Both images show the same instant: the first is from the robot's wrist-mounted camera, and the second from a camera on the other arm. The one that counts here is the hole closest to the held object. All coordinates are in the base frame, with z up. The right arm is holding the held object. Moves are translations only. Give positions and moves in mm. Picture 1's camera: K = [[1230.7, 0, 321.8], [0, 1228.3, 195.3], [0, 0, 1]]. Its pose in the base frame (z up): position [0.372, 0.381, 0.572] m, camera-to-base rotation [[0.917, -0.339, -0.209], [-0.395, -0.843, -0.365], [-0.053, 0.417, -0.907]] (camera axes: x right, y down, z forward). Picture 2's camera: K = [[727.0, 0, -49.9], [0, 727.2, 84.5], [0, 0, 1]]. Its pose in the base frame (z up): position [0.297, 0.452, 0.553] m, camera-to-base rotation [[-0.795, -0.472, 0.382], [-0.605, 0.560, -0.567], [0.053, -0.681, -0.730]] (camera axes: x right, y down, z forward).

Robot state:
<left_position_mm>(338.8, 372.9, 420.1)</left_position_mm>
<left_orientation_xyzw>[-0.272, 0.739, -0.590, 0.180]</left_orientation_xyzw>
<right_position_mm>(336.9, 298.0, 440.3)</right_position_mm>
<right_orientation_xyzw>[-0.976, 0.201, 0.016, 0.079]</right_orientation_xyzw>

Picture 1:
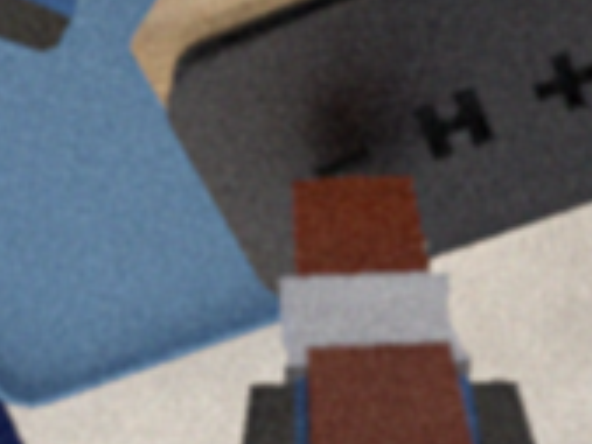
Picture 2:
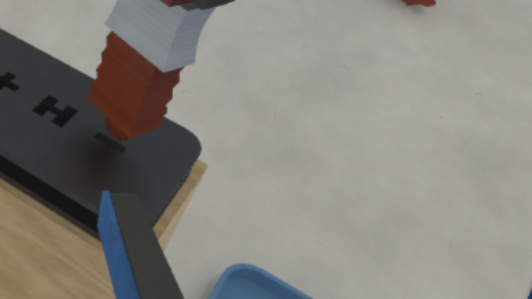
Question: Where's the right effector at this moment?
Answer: (336.9, 298.0, 440.3)

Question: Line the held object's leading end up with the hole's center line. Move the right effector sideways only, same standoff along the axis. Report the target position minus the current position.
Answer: (0.1, 2.1, 0.3)

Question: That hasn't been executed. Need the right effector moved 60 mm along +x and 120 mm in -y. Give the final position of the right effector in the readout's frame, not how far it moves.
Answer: (396.9, 178.0, 440.3)
